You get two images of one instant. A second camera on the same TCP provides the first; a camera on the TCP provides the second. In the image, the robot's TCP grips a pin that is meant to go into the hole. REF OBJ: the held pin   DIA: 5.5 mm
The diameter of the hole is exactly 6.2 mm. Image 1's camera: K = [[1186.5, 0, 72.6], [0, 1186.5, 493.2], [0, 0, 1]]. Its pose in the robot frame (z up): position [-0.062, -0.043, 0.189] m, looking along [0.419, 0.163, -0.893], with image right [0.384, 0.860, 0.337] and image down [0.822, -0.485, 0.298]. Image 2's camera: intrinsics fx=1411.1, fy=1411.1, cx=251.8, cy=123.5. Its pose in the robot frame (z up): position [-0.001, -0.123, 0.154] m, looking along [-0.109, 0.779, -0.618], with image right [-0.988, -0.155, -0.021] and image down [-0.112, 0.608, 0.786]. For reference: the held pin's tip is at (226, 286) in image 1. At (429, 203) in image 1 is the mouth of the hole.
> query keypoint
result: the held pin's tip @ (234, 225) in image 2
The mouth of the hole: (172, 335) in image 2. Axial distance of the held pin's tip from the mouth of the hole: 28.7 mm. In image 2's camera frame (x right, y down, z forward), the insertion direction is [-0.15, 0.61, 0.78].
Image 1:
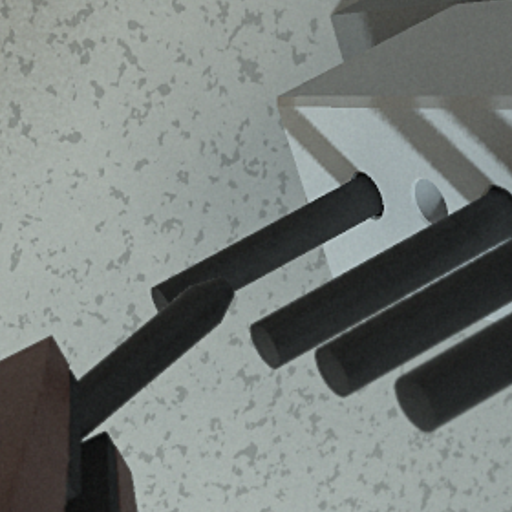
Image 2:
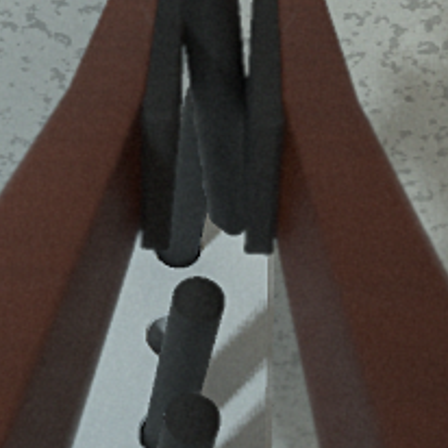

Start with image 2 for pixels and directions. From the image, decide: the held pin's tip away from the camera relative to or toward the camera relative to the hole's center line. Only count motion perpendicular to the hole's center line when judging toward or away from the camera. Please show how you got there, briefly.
Image 2: tip at (234, 225), hole at (172, 335)
Image 1: tip at (226, 286), hole at (429, 203)
Let g be the gap along the axis, d the offset away from image 2's camera, and s the offset to the right in image 2
s ≈ 4.0 mm
In image 2 it looks 13.1 mm out along the axis: 0.5 g + 0.87 d - 0.02 s = 13.1
In image 1 it looks 23.2 mm out along the axis: 0.86 g + 0.43 d - 0.25 s = 23.2
Solving: g = 28.9 mm, d = -1.4 mm
Answer: toward

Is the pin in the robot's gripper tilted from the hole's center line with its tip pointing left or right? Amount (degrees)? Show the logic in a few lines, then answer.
Tip at (234, 225)
30 mm back along its center line: (213, 45)
If it were straight, that would be at (280, 48)
The difference has a component of 65.9 px left
At about 10.73 px/mm, that's 65.9 / 10.73 = 6.1 mm
Its back end leans asin(6.1 / 30) = 12° that way, so its tip points right
Answer: 12° right
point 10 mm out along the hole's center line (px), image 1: (361, 241)
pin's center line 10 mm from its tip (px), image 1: (160, 342)
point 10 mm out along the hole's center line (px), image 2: (181, 294)
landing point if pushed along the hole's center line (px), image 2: (201, 351)
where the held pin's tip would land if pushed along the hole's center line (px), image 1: (430, 175)
